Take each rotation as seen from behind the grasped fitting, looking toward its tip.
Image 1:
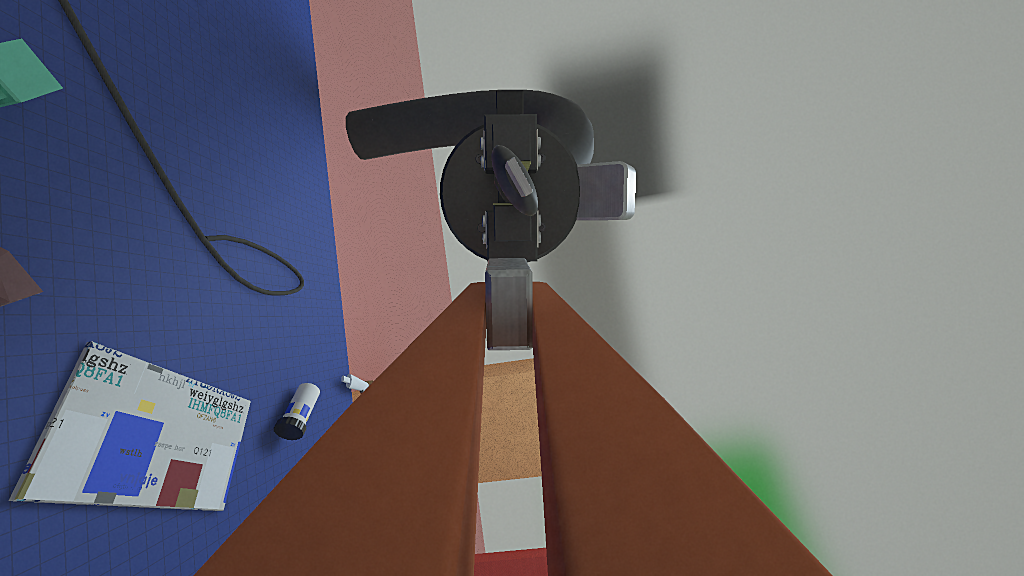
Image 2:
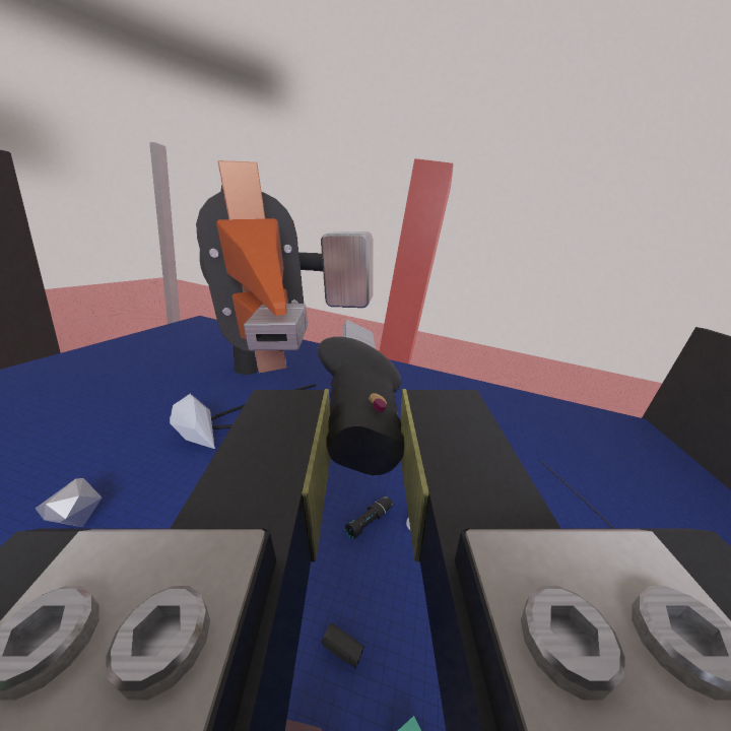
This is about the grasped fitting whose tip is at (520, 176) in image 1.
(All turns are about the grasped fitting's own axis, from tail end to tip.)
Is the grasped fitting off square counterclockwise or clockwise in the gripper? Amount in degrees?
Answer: 29° clockwise

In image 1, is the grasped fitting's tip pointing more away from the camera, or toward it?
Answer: Toward

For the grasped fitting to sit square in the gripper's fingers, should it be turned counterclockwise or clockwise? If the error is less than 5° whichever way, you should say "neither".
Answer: Counterclockwise
